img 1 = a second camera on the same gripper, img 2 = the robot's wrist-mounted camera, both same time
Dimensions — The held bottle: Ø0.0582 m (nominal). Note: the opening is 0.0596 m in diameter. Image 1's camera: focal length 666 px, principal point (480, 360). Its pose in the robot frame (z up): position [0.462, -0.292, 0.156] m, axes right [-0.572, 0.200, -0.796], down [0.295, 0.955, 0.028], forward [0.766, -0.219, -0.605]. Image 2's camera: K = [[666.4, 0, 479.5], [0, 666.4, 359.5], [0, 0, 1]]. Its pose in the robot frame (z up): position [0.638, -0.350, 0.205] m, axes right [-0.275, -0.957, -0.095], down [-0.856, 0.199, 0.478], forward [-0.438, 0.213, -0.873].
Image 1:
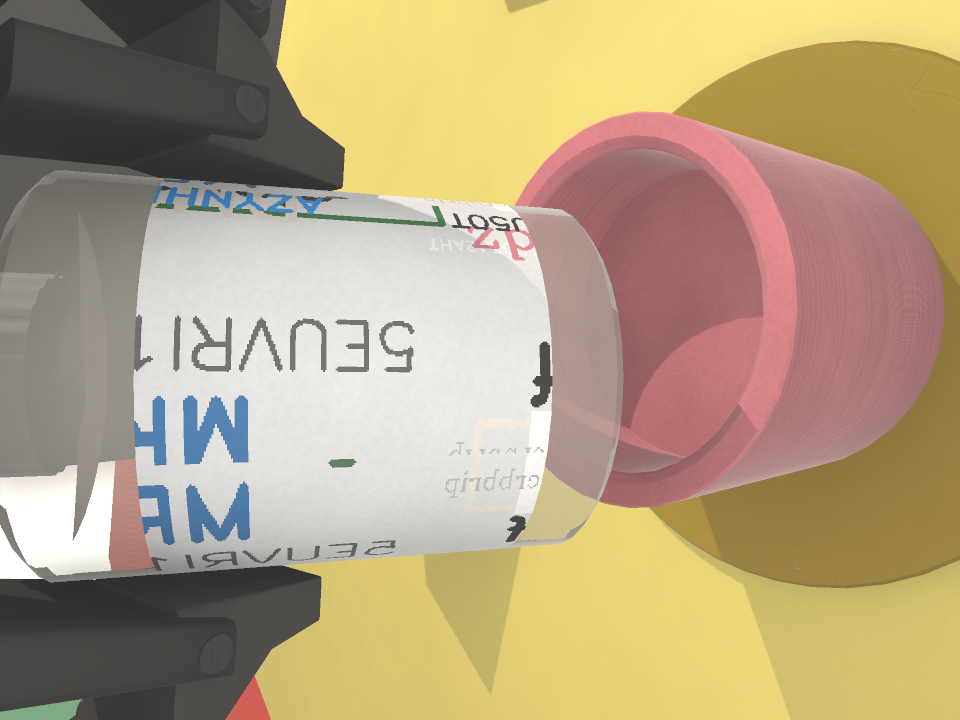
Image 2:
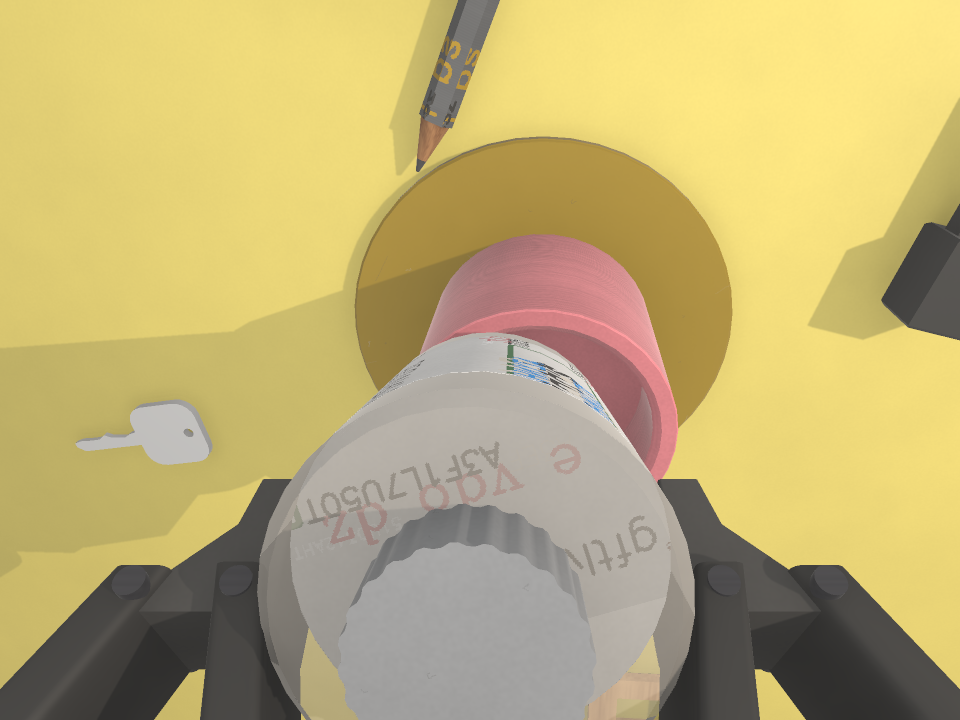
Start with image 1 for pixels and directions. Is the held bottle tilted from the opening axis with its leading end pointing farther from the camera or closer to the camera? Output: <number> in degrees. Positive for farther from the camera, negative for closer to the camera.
-21
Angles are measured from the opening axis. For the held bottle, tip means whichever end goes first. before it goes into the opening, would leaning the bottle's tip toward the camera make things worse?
yes
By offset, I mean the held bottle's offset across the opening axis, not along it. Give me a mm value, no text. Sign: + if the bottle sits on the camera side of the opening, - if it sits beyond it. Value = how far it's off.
-3.0
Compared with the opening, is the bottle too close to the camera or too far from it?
Too far
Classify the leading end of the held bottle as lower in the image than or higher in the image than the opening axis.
Lower
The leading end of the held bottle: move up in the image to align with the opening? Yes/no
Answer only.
Yes
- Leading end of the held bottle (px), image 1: (549, 375)
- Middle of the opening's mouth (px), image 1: (606, 313)
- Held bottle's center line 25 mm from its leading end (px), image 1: (411, 375)
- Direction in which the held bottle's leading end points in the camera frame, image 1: [0.96, 0.01, 0.28]
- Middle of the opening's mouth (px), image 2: (536, 435)
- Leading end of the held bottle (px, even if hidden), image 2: (490, 450)
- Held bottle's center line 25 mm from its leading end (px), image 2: (486, 483)
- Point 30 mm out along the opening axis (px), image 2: (533, 513)
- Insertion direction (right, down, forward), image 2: [0.10, -0.48, 0.87]
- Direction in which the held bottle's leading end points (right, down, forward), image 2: [0.05, -0.14, 0.99]
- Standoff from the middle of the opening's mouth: 11.9 mm
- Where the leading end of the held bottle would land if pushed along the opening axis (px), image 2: (494, 423)
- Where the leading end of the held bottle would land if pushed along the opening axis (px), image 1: (595, 372)
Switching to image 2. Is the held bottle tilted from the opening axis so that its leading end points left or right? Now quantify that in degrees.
1 deg left
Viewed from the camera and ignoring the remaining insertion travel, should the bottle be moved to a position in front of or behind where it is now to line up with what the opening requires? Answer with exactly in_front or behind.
behind
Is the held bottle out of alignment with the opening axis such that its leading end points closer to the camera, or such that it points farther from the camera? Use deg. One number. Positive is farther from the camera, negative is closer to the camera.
21
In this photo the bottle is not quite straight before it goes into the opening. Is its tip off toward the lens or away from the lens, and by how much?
Away from the lens, 21°
